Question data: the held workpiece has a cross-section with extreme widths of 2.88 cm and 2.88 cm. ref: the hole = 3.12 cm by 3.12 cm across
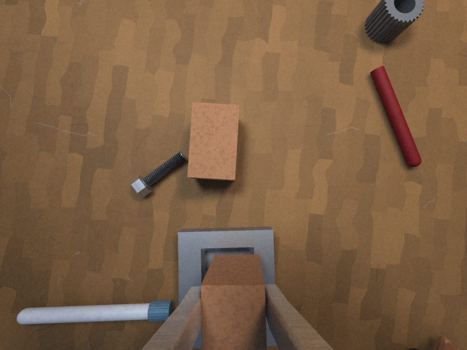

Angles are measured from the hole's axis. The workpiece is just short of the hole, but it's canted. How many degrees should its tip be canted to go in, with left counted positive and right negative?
+4°
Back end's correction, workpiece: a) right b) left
a
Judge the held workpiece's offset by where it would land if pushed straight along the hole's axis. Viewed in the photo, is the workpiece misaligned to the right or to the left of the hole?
Right
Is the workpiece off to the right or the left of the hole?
It's off to the right.
